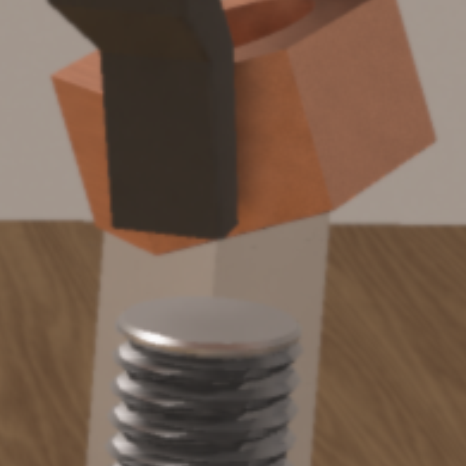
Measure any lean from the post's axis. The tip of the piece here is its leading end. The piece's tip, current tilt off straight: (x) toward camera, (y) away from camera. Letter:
y
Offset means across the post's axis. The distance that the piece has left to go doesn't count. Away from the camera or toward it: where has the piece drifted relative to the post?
Toward it
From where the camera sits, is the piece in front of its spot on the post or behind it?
in front
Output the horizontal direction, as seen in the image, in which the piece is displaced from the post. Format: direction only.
right
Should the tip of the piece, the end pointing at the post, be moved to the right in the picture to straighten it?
No
